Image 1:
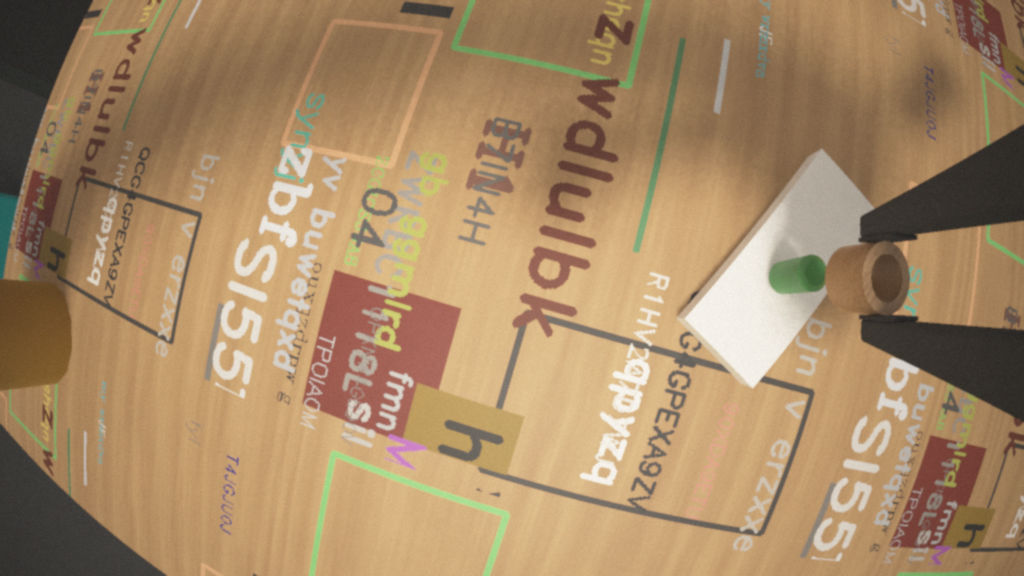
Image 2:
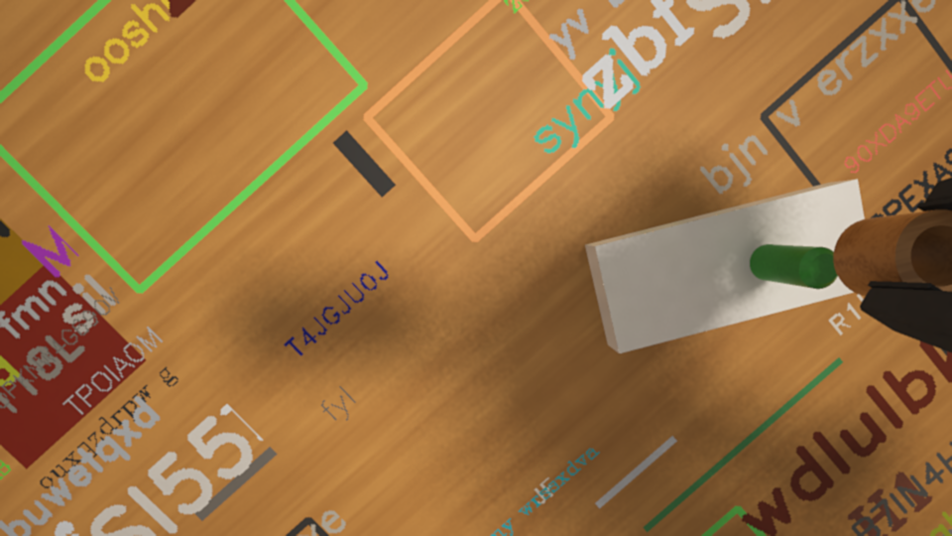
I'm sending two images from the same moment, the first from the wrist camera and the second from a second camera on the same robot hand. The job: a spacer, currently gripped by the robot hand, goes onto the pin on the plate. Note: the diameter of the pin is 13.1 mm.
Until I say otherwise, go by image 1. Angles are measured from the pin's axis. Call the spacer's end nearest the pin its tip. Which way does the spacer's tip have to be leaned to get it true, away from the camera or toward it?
Away
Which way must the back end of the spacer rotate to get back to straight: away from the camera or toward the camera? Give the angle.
Toward the camera, 4.5°
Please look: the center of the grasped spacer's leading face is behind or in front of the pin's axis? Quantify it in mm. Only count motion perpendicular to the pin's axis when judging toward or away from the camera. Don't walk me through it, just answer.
2.6 mm behind
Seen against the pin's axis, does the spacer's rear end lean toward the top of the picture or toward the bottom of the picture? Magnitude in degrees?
3.2° down
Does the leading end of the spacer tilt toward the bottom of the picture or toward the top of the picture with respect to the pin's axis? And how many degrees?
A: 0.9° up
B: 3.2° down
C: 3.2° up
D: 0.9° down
C
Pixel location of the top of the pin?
(815, 272)
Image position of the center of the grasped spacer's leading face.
(848, 279)
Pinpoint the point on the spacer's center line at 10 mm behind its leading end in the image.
(868, 278)
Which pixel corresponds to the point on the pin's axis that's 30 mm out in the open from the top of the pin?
(865, 265)
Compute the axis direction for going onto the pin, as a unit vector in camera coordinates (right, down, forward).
[0.08, 0.05, 1.00]
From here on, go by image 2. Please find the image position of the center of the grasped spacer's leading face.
(871, 257)
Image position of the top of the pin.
(824, 268)
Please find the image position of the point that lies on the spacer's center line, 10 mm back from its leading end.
(906, 256)
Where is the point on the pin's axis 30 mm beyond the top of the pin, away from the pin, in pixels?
(924, 279)
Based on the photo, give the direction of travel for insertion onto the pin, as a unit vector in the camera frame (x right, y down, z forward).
[-0.05, -0.08, 1.00]
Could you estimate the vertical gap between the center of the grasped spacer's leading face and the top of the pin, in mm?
16.5
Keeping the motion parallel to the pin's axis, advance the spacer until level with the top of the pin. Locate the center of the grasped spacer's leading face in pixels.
(823, 254)
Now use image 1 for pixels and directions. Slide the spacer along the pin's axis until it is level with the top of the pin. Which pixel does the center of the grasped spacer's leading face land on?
(822, 282)
